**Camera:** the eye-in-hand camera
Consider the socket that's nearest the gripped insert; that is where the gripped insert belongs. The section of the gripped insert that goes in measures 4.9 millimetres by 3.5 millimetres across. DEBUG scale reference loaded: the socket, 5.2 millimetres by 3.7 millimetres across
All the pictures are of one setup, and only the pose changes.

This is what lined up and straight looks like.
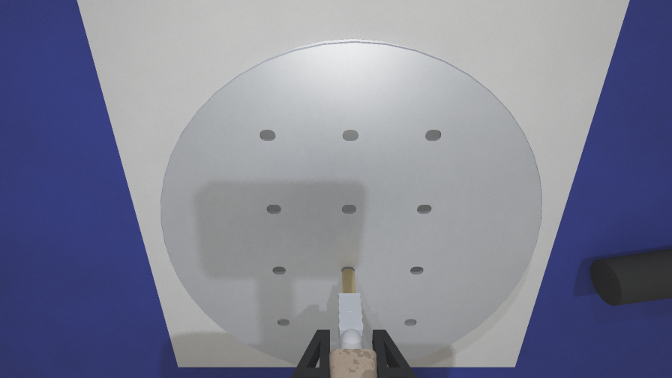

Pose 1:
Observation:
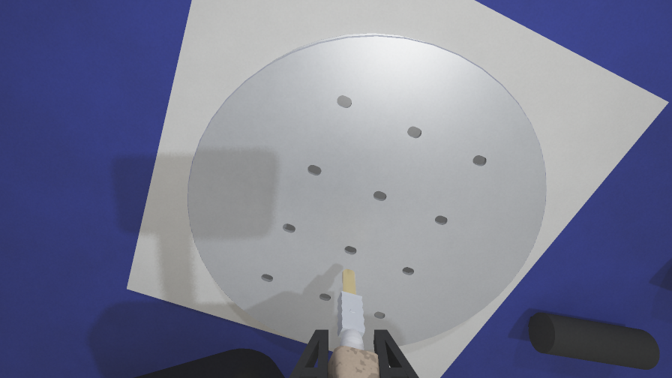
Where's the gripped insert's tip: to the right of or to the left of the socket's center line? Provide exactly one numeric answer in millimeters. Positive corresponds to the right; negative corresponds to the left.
-1.2

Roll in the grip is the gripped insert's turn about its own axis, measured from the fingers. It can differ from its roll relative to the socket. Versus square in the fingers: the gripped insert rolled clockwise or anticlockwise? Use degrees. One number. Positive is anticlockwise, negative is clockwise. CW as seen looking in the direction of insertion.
-18

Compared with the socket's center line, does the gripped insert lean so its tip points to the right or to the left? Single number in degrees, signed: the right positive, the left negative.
0

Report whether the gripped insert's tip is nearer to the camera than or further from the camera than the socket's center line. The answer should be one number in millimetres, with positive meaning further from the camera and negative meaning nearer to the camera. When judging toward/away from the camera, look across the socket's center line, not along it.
2.9

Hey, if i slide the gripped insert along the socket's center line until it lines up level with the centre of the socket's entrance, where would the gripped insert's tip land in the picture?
(347,256)

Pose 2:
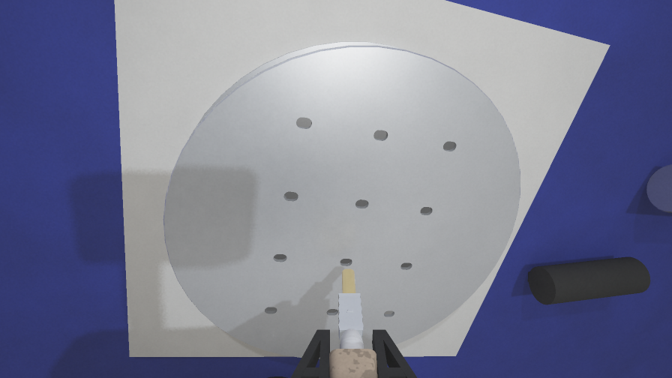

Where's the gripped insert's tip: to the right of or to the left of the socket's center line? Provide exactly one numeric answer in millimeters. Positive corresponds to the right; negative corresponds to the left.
-0.4

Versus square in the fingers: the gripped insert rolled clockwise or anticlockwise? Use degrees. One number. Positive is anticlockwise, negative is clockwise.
0

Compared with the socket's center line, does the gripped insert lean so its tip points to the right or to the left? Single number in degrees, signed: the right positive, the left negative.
9

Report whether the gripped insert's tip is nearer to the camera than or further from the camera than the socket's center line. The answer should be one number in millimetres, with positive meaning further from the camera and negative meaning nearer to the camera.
-1.3

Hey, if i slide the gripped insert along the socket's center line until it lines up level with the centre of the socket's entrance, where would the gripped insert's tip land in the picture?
(344,260)

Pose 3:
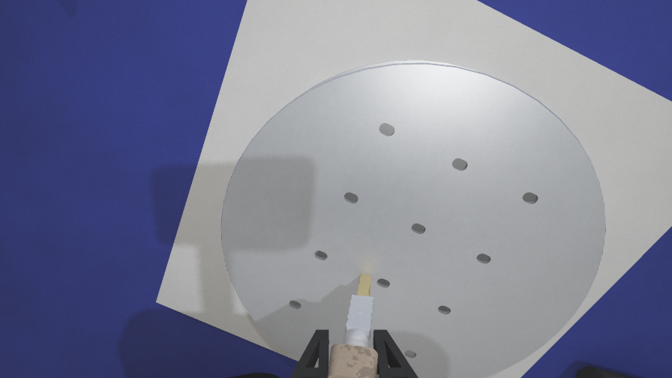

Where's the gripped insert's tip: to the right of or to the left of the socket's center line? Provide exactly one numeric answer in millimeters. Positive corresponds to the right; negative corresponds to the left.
-6.9

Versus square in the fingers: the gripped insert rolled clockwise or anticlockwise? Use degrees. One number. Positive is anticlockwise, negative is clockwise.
0

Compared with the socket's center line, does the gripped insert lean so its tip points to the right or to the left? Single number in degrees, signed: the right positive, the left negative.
3

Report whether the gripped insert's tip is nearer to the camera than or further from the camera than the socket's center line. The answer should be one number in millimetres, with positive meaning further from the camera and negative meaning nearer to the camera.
-2.6

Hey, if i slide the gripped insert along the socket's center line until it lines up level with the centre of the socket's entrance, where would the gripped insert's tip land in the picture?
(365,277)

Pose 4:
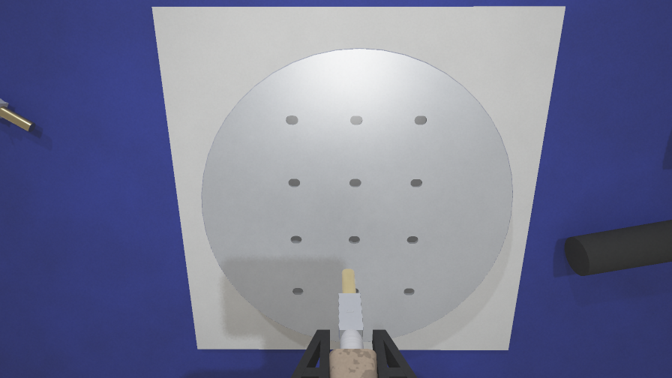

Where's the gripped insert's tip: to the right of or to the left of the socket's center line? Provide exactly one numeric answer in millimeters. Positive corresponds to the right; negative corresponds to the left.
-3.7

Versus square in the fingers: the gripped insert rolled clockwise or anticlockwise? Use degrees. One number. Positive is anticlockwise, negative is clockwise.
0

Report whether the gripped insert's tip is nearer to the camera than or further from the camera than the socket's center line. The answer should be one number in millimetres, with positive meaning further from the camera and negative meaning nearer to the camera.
0.6

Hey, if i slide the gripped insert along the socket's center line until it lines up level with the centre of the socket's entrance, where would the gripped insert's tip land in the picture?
(346,241)

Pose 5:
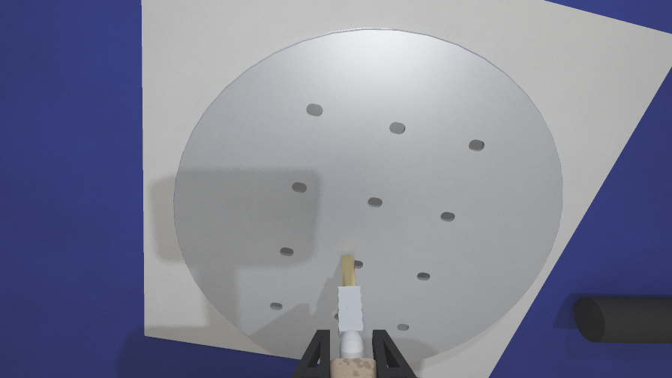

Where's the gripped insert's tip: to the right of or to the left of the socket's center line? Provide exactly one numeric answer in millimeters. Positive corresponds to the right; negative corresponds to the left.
-3.2

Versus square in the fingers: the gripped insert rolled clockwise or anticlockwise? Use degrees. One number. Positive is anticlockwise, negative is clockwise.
0

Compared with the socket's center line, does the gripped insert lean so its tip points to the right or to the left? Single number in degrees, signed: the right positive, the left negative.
1

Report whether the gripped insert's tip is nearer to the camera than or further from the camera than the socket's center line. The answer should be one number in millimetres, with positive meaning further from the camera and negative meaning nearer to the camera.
-3.5

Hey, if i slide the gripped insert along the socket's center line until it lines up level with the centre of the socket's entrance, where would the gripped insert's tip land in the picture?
(347,257)

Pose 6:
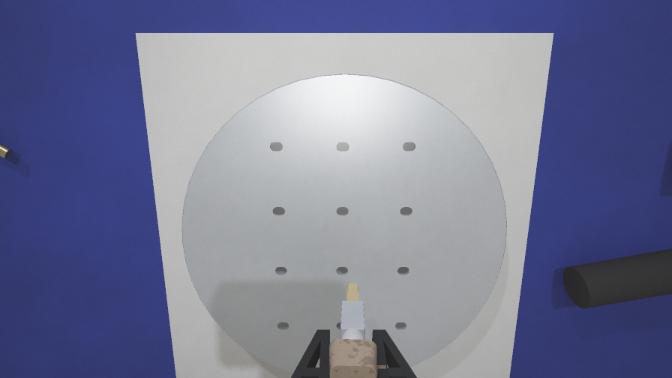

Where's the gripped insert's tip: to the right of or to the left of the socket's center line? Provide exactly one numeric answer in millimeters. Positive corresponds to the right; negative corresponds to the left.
3.9

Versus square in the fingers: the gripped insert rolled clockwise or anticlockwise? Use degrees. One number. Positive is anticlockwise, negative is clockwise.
0

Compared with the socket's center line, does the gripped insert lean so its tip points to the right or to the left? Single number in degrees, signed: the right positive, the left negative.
2

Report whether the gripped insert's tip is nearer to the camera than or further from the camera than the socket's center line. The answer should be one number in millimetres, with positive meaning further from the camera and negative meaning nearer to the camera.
-0.8

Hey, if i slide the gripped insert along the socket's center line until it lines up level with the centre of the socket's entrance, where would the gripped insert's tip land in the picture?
(350,268)

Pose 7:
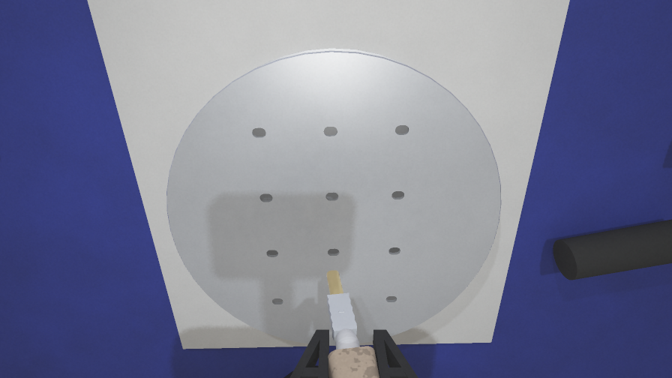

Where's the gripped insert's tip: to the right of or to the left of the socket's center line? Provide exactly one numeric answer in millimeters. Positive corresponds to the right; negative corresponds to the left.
-0.4

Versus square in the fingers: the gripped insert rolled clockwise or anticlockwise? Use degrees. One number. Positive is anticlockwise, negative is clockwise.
0

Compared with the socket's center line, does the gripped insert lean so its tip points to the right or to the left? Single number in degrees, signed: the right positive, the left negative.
-7

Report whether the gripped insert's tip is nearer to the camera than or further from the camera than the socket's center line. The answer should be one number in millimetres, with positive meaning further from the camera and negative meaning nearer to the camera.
-3.4

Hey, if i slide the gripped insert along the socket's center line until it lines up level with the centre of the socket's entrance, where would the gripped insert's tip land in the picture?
(332,246)
